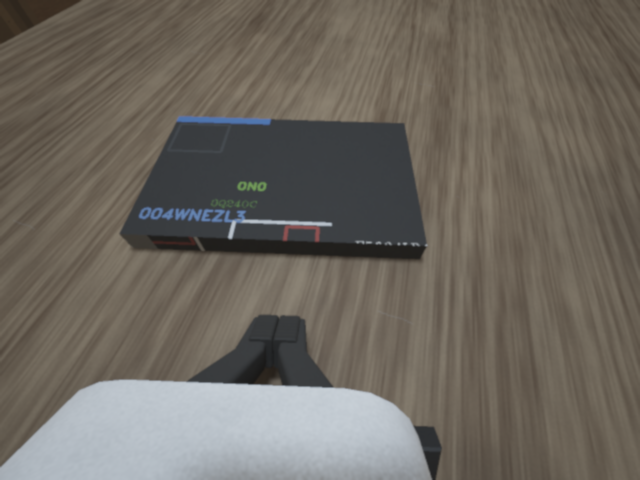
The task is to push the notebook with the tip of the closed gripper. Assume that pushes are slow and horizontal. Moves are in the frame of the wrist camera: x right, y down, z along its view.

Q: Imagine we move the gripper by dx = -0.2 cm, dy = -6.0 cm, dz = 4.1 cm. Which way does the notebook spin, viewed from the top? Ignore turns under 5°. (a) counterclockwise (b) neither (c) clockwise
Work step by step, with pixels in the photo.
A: The push goes from (279, 328) to (286, 193).
In the photo, it goes mostly up.
The center of mass is at (283, 178).
The push's line passes through the center of mass.
Pushing up, through the center of mass, slides it with almost no turn.
Answer: b
